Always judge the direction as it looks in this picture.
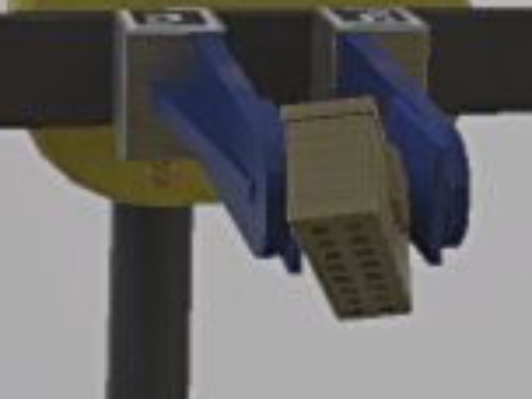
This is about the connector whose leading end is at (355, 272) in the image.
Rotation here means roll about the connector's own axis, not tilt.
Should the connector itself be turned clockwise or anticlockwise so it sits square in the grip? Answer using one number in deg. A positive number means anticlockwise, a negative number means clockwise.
-21
